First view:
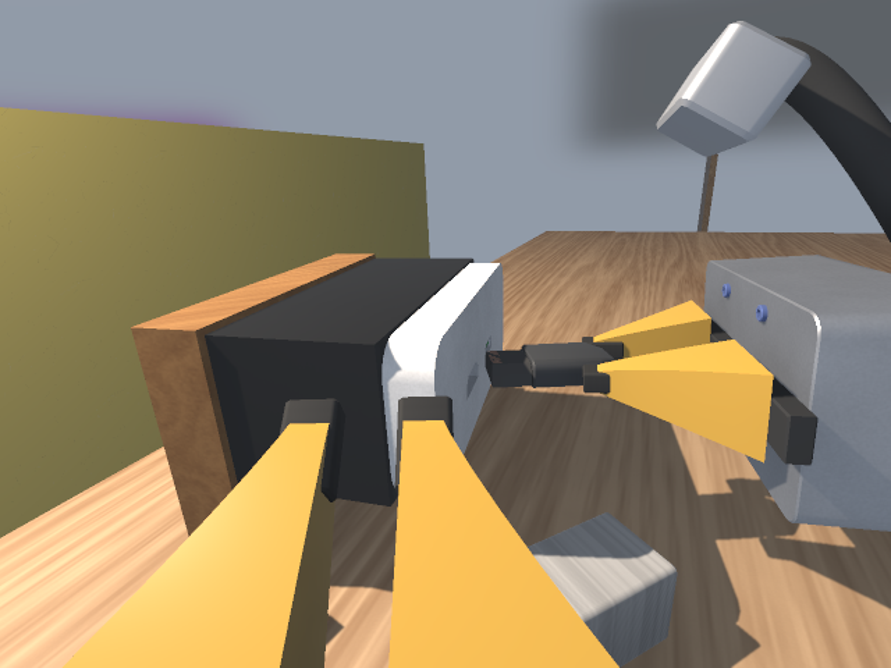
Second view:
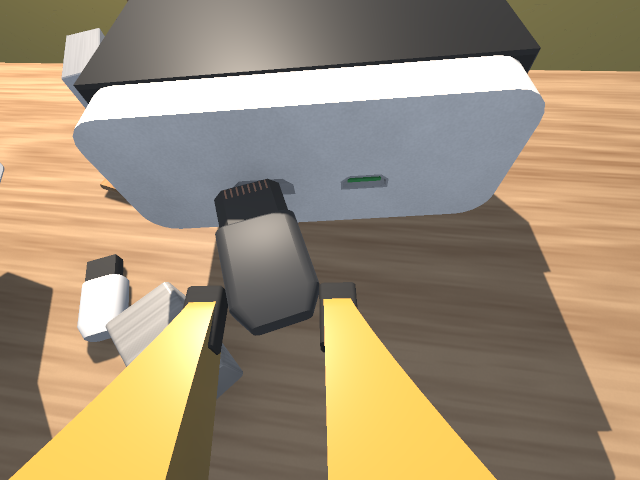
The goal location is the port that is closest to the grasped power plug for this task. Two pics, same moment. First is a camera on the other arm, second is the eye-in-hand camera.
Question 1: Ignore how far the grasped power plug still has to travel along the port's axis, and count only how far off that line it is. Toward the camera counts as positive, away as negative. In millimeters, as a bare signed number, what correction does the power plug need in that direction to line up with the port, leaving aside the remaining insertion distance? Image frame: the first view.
-5.5
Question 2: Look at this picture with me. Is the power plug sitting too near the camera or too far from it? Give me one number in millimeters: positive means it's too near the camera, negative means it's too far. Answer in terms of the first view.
+5.5 mm
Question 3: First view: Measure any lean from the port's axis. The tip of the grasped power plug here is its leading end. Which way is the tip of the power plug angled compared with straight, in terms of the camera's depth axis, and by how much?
Toward the camera, 16°
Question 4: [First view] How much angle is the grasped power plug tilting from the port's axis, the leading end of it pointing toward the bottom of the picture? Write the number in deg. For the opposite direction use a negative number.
7
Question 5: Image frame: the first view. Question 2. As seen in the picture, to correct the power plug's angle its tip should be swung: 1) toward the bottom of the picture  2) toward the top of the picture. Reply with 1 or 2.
2
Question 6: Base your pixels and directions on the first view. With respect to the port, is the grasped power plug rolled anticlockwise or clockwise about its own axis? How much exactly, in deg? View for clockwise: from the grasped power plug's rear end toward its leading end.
clockwise, 3°
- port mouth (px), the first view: [472, 377]
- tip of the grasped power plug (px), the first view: [488, 367]
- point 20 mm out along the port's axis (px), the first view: [525, 381]
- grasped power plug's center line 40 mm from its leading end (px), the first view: [596, 362]
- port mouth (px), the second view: [263, 188]
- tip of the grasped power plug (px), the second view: [247, 192]
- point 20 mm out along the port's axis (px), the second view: [258, 237]
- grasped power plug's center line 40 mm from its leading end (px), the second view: [278, 308]
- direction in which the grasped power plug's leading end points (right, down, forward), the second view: [-0.32, -0.81, 0.50]
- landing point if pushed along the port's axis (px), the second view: [249, 176]
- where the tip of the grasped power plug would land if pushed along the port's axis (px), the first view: [470, 366]
